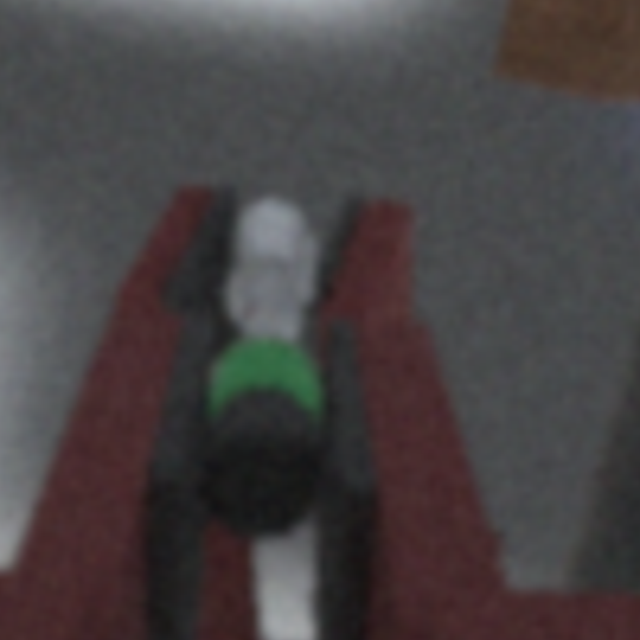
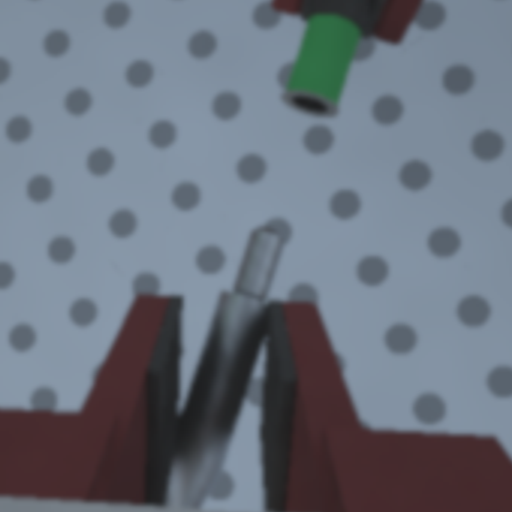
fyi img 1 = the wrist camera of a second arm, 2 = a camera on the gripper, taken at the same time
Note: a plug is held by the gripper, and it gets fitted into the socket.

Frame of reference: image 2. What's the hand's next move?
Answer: It's lined up and straight, so slide it straight in.
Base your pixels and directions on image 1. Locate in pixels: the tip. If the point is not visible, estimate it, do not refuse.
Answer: [269, 324]
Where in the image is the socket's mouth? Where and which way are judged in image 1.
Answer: [265, 387]
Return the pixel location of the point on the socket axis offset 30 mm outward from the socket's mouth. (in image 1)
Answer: [269, 299]
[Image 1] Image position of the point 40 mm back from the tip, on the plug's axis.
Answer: [271, 235]
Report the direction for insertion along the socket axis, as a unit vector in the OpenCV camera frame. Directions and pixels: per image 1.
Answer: [-0.05, 0.33, -0.94]
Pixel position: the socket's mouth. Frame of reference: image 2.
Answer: [309, 104]
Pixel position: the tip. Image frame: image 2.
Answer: [270, 230]
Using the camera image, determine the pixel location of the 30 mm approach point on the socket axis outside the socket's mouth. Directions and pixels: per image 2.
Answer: [249, 291]
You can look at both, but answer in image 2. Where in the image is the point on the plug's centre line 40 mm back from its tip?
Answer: [188, 480]
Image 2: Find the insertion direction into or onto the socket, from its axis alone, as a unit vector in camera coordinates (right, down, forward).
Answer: [0.31, -0.95, 0.00]
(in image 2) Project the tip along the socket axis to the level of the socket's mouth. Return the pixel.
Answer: [310, 104]
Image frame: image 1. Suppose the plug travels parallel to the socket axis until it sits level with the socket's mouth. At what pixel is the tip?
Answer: [267, 388]
